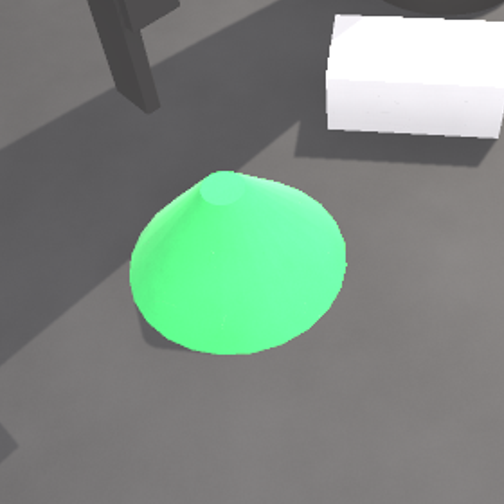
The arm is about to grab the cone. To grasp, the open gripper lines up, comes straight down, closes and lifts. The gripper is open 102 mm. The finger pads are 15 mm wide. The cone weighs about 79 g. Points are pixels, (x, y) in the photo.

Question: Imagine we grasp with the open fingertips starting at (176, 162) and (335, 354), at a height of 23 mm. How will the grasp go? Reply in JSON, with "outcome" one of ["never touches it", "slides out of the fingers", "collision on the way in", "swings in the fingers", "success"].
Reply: {"outcome": "slides out of the fingers"}
